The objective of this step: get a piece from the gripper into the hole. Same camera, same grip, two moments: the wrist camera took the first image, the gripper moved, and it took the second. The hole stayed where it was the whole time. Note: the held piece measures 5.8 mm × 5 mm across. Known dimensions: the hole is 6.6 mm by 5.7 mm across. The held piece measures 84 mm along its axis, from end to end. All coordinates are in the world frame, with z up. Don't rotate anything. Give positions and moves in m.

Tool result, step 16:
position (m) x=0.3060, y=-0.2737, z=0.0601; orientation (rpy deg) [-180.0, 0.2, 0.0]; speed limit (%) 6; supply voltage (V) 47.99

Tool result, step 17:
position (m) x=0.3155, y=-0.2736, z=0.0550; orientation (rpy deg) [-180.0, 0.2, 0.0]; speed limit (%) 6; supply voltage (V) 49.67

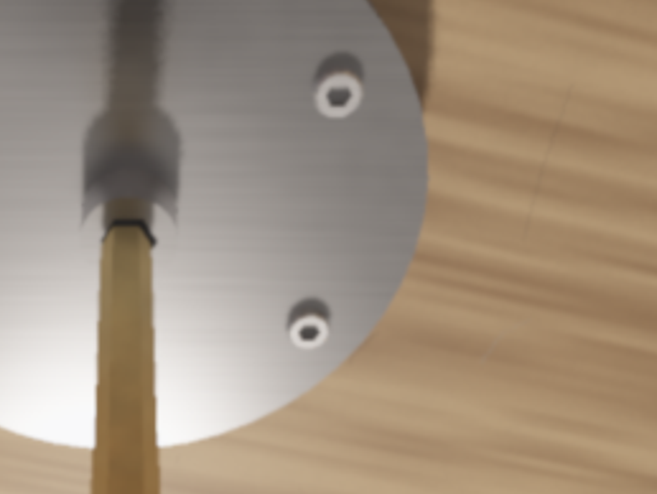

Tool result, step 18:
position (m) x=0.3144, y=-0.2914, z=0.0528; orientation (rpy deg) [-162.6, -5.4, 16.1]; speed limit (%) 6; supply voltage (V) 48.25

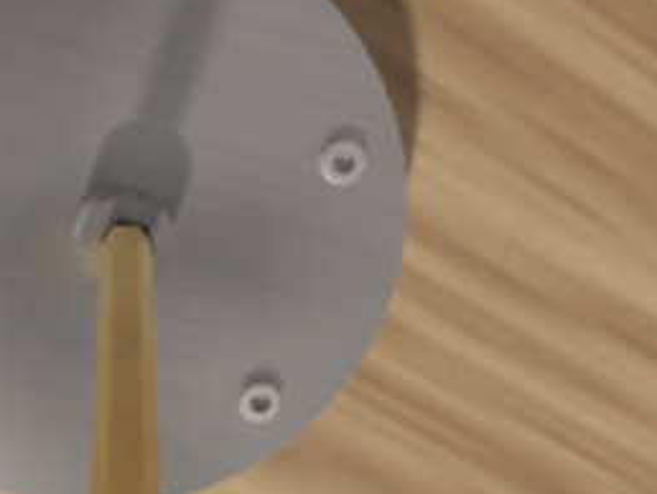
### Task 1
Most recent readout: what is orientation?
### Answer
[-162.6, -5.4, 16.1]
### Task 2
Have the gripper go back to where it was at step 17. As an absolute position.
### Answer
x=0.3155, y=-0.2736, z=0.0550
